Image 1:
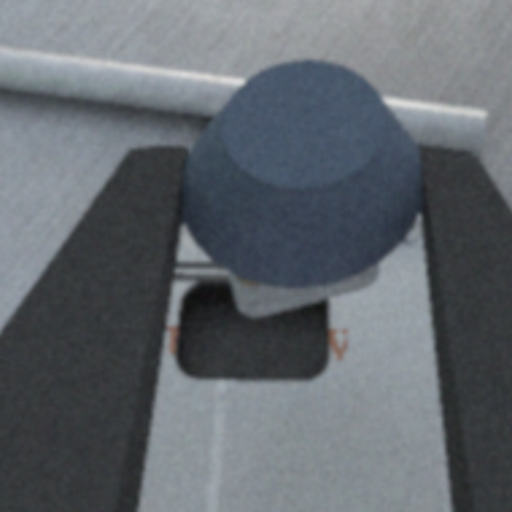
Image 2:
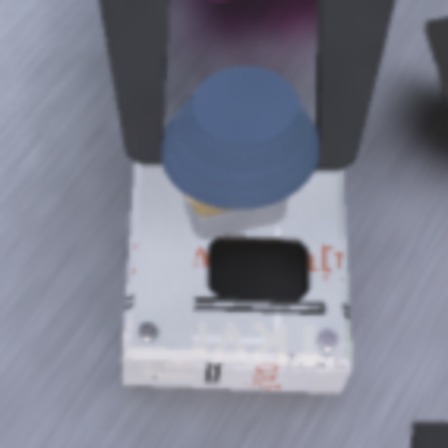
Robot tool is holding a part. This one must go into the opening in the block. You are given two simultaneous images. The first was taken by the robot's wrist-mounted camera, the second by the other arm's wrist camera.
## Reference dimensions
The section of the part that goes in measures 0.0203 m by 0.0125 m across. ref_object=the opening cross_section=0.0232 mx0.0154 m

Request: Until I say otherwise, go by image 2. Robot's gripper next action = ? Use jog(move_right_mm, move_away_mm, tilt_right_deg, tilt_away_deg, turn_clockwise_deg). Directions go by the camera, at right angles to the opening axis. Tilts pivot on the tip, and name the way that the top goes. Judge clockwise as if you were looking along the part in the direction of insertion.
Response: jog(7.6, -0.6, 1, -2, 17)

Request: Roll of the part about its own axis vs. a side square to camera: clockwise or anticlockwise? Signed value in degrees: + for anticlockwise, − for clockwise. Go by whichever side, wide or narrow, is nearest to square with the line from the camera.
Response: 22

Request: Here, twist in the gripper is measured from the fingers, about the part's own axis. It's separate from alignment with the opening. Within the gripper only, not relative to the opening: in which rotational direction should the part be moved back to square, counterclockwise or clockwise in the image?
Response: Clockwise

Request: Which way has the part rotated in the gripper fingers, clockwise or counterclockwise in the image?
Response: Counterclockwise
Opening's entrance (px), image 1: [253, 329]
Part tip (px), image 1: [300, 263]
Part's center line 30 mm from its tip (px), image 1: [303, 151]
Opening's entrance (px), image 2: [258, 267]
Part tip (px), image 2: [233, 208]
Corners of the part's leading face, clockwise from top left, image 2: [182, 194], [268, 175], [285, 221], [197, 241]
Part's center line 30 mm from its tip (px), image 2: [243, 125]
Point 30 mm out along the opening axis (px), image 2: [271, 204]
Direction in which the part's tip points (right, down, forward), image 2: [-0.02, 0.52, 0.85]
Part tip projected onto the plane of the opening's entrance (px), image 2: [226, 259]
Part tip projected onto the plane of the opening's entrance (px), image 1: [300, 340]

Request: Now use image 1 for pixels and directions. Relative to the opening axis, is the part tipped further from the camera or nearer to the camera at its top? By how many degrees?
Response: Nearer, 2°
